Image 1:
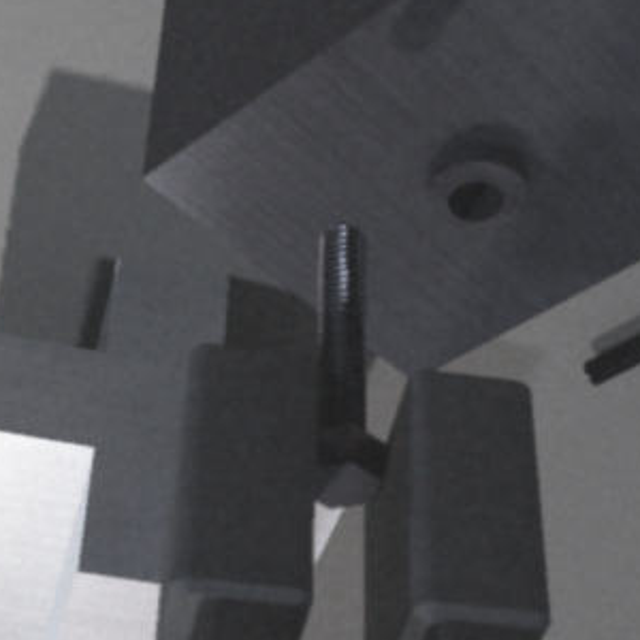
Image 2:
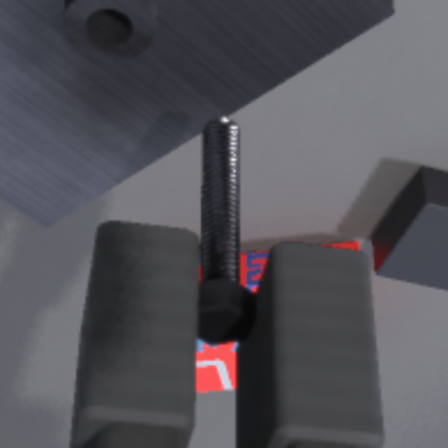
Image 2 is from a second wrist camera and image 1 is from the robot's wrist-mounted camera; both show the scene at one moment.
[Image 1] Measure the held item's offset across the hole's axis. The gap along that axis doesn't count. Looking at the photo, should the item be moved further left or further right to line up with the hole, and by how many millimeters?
Further right, 8.7 mm

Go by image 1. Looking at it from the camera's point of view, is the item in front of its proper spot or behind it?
front

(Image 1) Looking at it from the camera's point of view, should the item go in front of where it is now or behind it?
behind

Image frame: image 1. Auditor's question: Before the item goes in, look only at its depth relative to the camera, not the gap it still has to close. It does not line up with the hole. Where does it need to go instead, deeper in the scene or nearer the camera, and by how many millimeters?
Deeper in the scene, 4.5 mm
